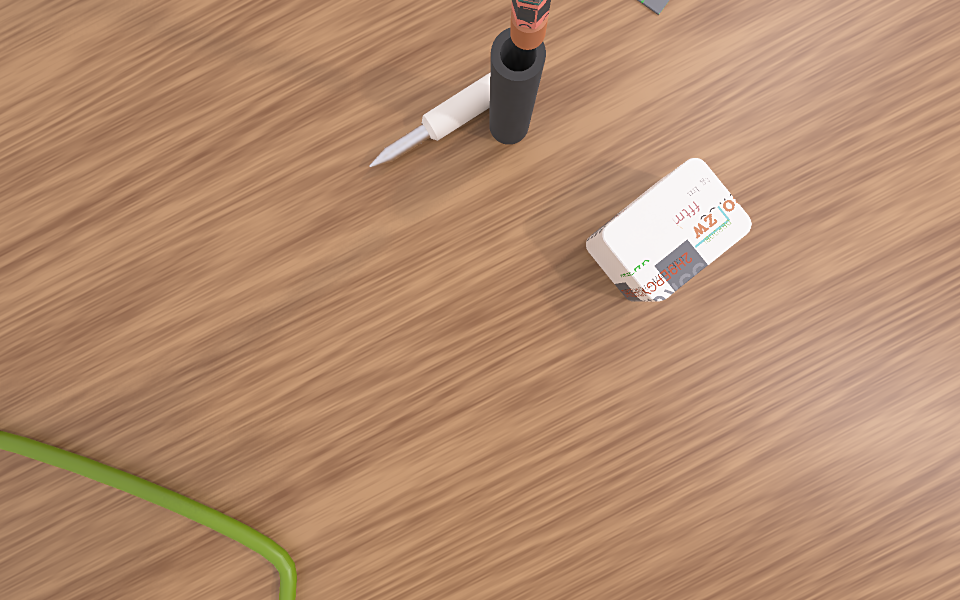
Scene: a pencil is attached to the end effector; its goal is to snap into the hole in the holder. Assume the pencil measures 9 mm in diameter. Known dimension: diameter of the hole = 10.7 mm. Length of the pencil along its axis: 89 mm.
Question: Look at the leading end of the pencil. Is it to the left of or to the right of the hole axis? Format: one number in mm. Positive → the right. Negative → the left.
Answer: +1.8
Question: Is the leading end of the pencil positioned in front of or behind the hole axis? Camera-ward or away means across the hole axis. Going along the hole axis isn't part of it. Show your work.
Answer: Lower end at [527, 34], hole at [518, 53]
Gap along the axis ≈ 14.9 mm
Pushed straight in, it lands at [522, 66]
Its miss has a component of 12.1 px toward the viewer
Scale that way ≈ 3.39 px/mm
Offset = 12.1 / 3.39 = 3.6 mm
Final answer: In front
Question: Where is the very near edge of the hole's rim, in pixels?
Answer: [515, 71]
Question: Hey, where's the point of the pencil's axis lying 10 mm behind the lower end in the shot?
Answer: [530, 8]
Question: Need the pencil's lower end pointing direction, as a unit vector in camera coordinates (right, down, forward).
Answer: [0.04, 0.01, 1.00]
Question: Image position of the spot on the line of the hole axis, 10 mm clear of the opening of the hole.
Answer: [521, 32]
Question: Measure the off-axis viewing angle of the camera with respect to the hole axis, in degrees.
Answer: 30 degrees
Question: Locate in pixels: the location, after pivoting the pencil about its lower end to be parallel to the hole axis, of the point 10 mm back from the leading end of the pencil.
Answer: [531, 8]
